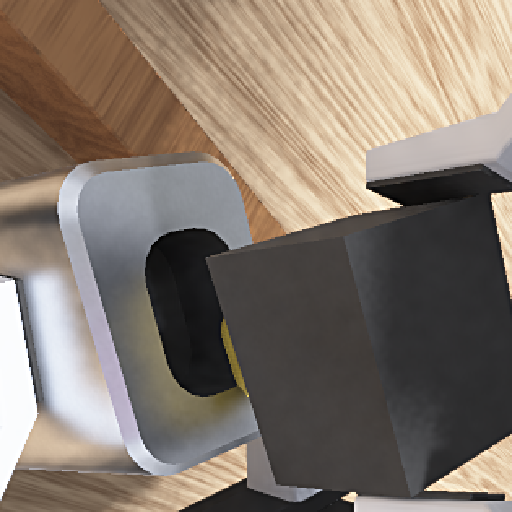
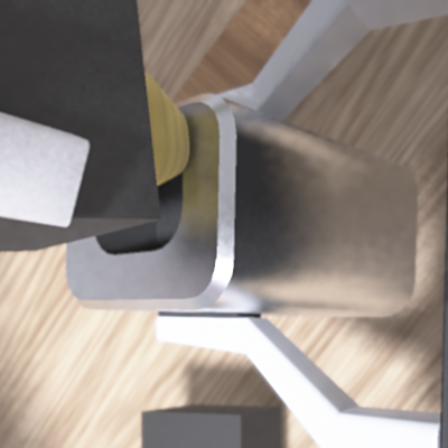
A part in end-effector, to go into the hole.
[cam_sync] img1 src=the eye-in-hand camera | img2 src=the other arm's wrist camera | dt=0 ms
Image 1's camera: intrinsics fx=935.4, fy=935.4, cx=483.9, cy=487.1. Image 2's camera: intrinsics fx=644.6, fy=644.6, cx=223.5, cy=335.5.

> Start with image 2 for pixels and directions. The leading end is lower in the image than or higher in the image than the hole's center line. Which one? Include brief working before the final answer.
Leading end at (159, 147), hole at (134, 200)
Gap along the axis ≈ 0.9 mm
Pushed straight in, it lands at (163, 148)
Its miss has a component of 57.2 px up in the image
Scale that way ≈ 5.94 px/mm
Offset = 57.2 / 5.94 = 9.6 mm
Answer: higher
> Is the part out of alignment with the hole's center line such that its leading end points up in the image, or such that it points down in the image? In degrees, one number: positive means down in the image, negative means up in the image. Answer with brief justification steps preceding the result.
Leading end at (159, 147)
10 mm back along its center line: (109, 142)
If it were straight, that would be at (110, 134)
The difference has a component of 7.7 px down in the image
At about 6.62 px/mm, that's 7.7 / 6.62 = 1.2 mm
Its rear end leans asin(1.2 / 10) = 7° that way, so its leading end points up in the image
Answer: -7
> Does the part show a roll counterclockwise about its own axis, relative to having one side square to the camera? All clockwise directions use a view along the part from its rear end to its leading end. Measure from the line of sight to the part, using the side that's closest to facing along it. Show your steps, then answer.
Across its leading end, its midline runs from (156, 115) to (163, 179)
Square to the camera, that would run from (162, 114) to (157, 180)
So it's rolled about 17° counterclockwise
Answer: yes
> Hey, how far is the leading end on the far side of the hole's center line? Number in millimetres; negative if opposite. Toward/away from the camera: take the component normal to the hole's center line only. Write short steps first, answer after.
Image 2: leading end at (159, 147), hole at (134, 200)
Image 1: leading end at (253, 348), hole at (203, 312)
Let g be the gap along the axis, d the offset away from image 2's camera, and s the offset downward in image 2
s ≈ -9.6 mm
In image 2 it looks -2.7 mm out along the axis: 0.8 g + 0.6 d + 0.03 s = -2.7
In image 1 it looks 6.5 mm across the axis (down is positive): -0.99 d - 0.14 s = 6.5
Solving: g = 0.9 mm, d = -5.2 mm
Answer: -5.2
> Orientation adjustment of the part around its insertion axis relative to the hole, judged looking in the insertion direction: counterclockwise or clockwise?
clockwise
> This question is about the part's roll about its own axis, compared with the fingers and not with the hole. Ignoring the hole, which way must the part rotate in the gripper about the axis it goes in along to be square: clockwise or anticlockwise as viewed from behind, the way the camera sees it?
clockwise
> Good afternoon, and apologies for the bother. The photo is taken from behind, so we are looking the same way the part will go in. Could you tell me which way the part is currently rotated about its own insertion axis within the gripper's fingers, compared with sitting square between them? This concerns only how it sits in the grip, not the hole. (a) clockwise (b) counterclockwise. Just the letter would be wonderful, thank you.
b
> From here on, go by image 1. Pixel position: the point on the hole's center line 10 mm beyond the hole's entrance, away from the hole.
(248, 309)
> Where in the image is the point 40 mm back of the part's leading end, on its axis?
(433, 340)
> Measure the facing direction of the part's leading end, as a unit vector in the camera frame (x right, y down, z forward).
[-0.78, -0.06, 0.63]
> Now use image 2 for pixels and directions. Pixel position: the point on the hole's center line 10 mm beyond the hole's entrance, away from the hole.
(86, 191)
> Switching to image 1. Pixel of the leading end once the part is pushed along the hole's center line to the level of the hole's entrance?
(250, 349)
